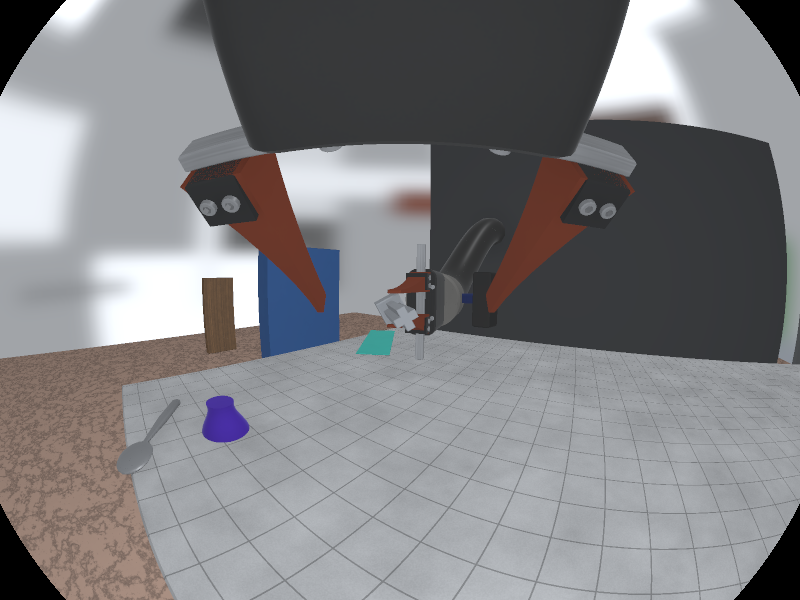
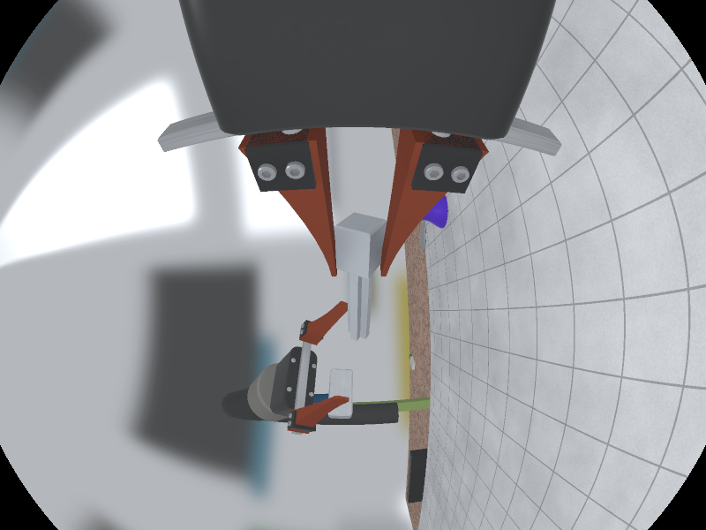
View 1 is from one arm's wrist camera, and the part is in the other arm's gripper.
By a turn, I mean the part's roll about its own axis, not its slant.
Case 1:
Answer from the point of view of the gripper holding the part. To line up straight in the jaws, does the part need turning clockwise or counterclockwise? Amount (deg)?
29° counterclockwise
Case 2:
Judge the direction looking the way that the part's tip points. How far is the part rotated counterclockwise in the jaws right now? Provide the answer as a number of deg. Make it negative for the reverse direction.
-29
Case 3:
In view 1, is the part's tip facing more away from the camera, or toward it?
Toward
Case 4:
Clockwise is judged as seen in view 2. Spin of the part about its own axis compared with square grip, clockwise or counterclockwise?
Clockwise
